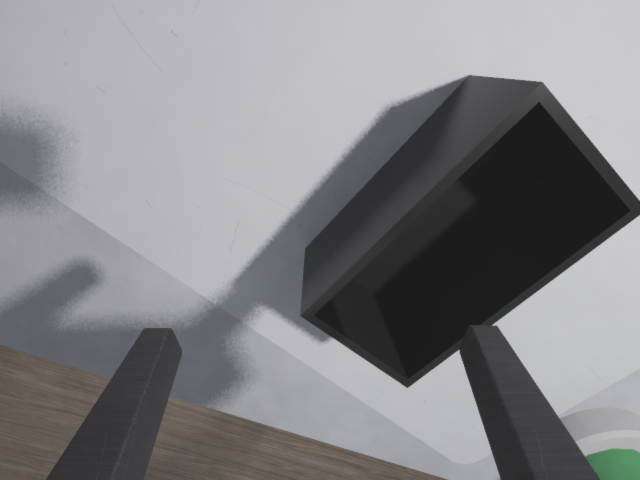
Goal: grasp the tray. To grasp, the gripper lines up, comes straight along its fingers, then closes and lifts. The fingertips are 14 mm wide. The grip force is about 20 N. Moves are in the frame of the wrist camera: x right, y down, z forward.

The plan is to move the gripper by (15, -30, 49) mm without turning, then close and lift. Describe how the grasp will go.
It's held firmly, and lifts cleanly.

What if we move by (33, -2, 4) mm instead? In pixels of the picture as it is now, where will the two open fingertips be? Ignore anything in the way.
(294, 330) and (571, 328)

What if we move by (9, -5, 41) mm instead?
(239, 297) and (444, 296)
